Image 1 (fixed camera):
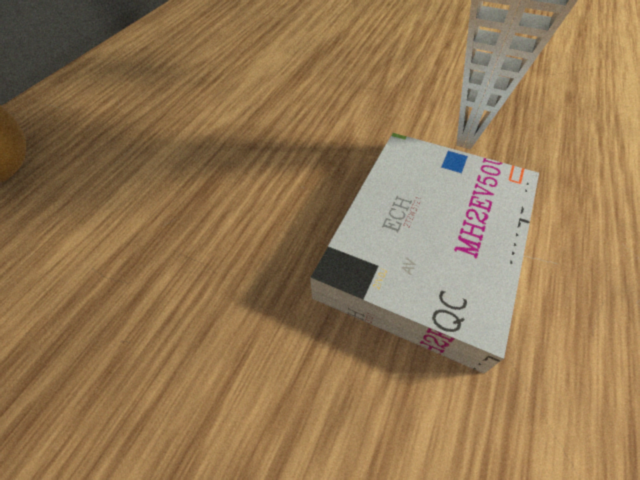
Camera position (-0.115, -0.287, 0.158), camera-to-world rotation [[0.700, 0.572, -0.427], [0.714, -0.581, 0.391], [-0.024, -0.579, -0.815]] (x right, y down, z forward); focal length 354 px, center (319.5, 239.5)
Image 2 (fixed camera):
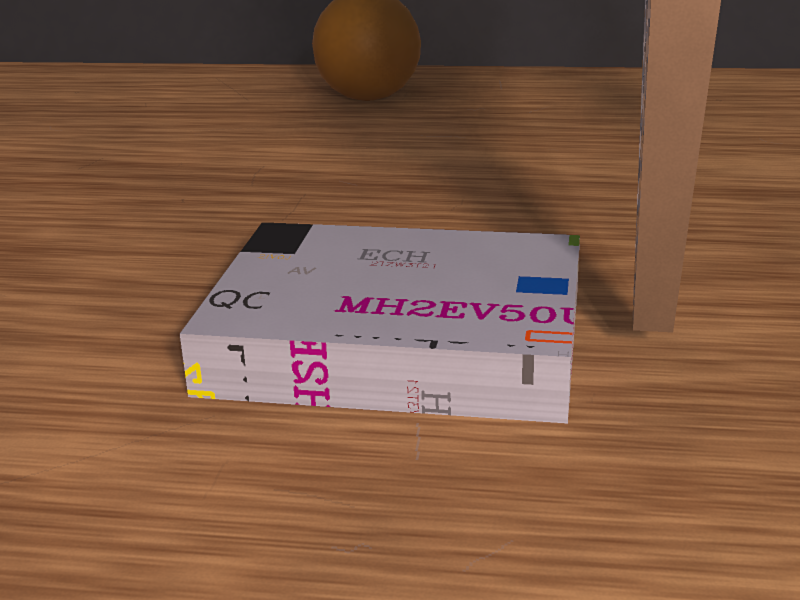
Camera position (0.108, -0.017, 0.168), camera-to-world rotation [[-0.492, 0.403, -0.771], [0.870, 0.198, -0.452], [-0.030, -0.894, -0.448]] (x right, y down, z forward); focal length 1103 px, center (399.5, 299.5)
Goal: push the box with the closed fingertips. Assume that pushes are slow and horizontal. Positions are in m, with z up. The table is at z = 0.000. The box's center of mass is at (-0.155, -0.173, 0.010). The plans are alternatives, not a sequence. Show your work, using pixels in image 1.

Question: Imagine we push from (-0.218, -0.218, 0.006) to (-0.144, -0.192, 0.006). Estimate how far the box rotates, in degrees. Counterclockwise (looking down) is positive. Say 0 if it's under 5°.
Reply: Center of mass: (430, 232)
Path: (285, 220) to (423, 273)
Looking along the push, its line passes 0.022 m right of the center of mass.
Pushing on the right turns it counterclockwise.
Answer: 27

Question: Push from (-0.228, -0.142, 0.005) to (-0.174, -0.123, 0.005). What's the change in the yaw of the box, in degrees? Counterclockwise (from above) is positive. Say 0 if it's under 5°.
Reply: Center of mass: (430, 232)
Path: (362, 147) to (451, 173)
Looking along the push, its line passes 0.053 m left of the center of mass.
Pushing on the left turns it clockwise.
Answer: -29

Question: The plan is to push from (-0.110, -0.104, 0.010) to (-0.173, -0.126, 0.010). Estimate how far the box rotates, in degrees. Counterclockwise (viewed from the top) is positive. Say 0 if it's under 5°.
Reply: Center of mass: (430, 232)
Path: (577, 207) to (452, 170)
Looking along the push, its line passes 0.050 m right of the center of mass.
Pushing on the right turns it counterclockwise.
Answer: 31

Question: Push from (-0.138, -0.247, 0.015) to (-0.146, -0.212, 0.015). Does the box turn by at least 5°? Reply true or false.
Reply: Center of mass: (430, 232)
Path: (360, 357) to (398, 287)
Looking along the push, its line passes 0.001 m left of the center of mass.
That leaves almost no lever to turn it.
Answer: false

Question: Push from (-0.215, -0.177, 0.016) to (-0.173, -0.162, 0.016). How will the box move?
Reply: Center of mass: (430, 232)
Path: (341, 172) to (418, 196)
Looking along the push, its line passes 0.016 m left of the center of mass.
Pushing on the left turns it clockwise.
Answer: It slides, and turns clockwise by about 10° (seen from above).

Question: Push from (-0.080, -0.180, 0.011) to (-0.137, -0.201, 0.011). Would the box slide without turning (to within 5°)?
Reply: Center of mass: (430, 232)
Path: (572, 344) to (426, 290)
Looking along the push, its line passes 0.033 m left of the center of mass.
Pushing on the left turns it clockwise.
Answer: No
